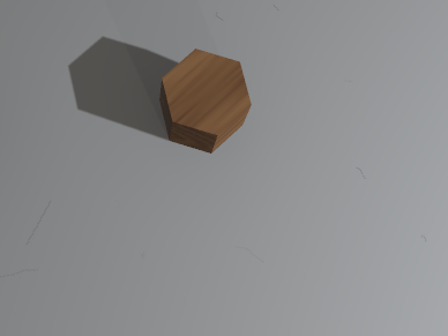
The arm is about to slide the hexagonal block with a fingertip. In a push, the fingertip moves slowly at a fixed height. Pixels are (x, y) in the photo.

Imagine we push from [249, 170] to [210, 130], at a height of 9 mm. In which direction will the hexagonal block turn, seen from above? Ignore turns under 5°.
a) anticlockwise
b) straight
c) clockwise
c
